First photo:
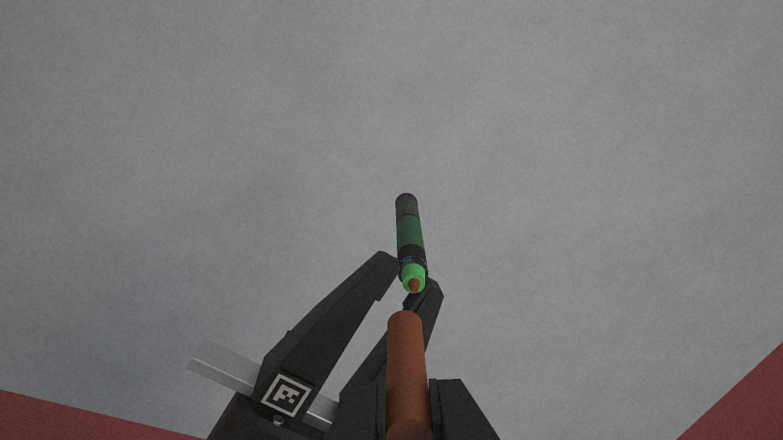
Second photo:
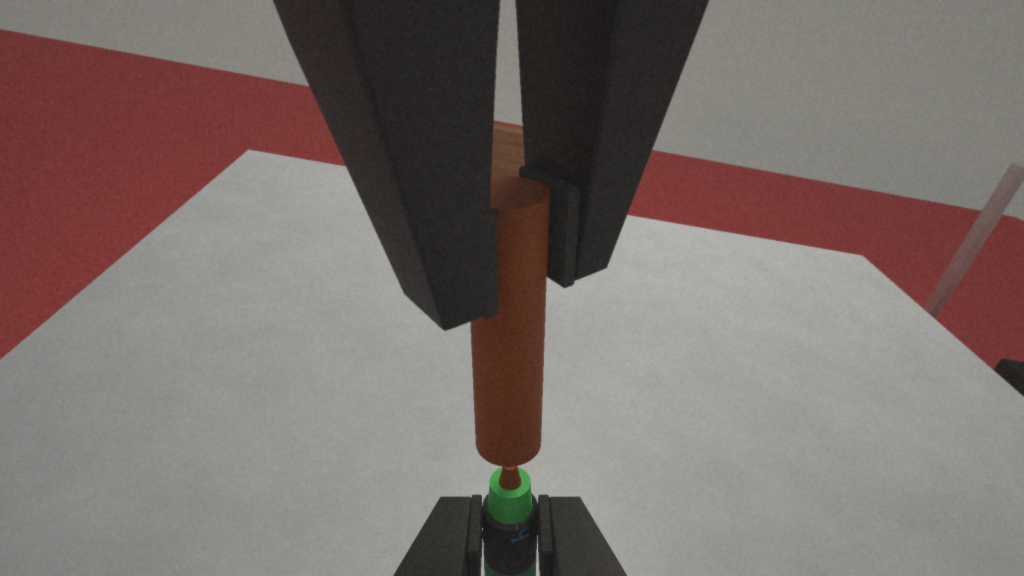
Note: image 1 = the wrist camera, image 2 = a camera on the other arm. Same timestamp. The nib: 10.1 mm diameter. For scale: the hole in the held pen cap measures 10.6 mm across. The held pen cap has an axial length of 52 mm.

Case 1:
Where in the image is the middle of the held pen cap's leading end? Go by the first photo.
(404, 324)
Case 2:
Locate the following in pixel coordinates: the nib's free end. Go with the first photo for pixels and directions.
(414, 290)
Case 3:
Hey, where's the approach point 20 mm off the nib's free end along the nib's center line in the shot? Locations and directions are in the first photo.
(417, 319)
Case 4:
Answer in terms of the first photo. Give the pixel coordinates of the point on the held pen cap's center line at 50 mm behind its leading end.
(409, 432)
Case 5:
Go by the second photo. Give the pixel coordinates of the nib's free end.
(510, 464)
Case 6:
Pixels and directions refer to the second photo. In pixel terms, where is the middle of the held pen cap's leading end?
(508, 442)
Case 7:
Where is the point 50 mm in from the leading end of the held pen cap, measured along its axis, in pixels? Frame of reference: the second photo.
(507, 202)
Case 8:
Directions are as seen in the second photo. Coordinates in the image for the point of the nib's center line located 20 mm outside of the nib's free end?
(510, 393)
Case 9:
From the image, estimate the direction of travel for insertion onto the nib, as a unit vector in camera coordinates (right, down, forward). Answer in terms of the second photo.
[0.00, 0.85, 0.52]
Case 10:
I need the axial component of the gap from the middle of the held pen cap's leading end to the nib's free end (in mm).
14.1 mm
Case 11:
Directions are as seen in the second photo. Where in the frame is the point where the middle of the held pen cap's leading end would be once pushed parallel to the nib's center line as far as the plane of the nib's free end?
(508, 492)
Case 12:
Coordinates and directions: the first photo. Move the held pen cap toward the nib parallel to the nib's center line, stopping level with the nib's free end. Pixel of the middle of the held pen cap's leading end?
(403, 303)
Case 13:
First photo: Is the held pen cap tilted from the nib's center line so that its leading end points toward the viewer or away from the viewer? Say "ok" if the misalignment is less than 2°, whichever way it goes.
ok
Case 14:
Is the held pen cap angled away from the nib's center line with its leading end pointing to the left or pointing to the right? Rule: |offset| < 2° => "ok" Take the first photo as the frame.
ok
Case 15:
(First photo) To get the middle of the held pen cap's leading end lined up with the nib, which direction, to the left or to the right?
Right
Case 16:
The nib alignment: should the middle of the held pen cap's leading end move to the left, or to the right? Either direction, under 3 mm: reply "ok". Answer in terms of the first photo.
Right
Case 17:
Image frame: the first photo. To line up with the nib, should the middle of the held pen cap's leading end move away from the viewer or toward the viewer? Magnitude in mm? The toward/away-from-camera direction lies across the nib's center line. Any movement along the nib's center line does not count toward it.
Toward, 5.8 mm
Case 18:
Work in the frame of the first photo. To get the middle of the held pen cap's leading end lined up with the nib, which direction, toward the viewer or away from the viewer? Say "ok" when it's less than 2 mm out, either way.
Toward
